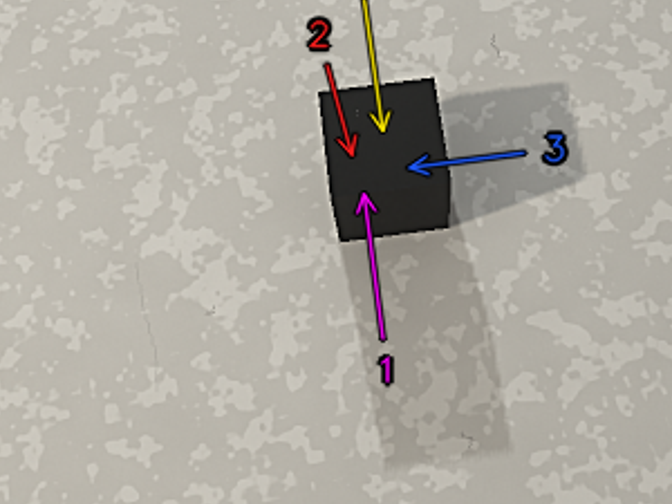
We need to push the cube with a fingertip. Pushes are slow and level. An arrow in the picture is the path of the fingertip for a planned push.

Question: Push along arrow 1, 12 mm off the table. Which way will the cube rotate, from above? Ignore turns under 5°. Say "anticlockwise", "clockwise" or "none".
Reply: clockwise
